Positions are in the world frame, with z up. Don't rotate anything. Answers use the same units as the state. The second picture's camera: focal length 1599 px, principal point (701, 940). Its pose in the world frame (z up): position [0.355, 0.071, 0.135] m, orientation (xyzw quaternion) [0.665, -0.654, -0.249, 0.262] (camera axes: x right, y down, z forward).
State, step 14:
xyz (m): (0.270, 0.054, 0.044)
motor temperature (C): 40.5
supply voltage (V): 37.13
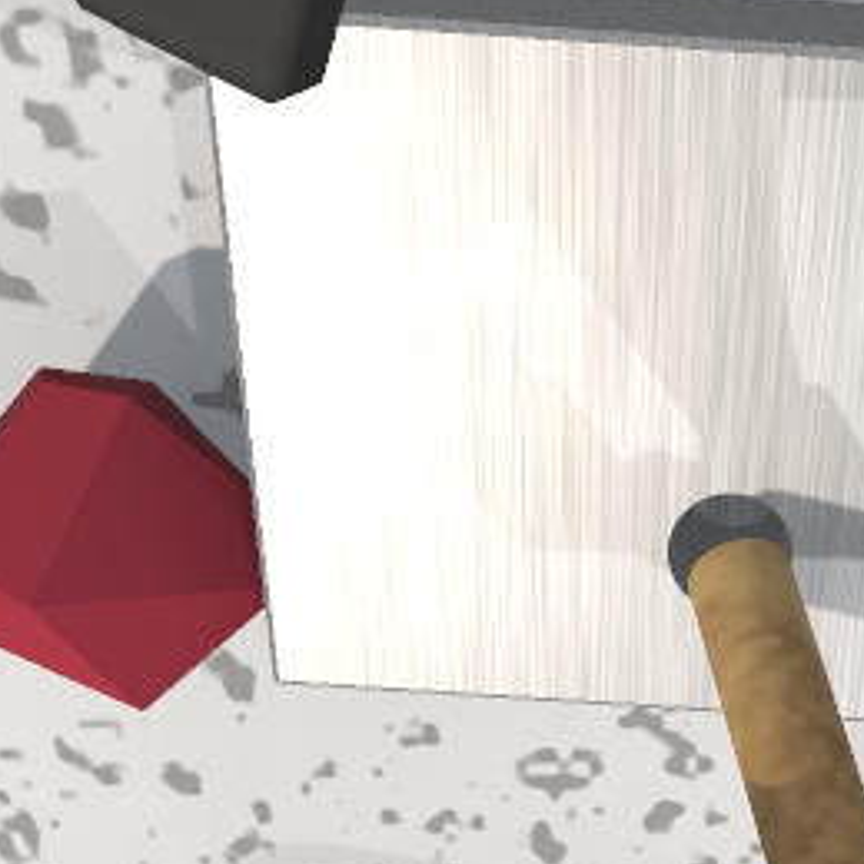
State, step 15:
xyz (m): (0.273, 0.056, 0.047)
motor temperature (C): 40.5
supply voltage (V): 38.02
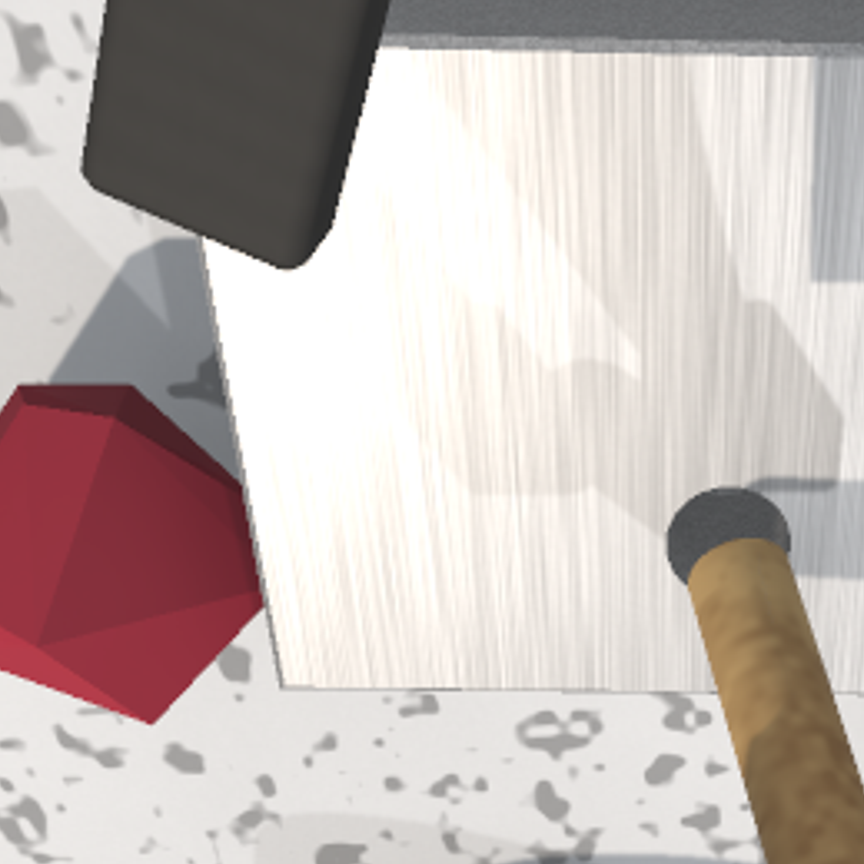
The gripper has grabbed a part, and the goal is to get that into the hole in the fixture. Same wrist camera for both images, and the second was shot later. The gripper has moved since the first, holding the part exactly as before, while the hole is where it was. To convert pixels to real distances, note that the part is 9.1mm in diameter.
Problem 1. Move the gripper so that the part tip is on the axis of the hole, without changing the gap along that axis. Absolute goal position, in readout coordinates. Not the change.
(0.272, 0.057, 0.047)

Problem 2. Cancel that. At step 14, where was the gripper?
(0.270, 0.054, 0.044)
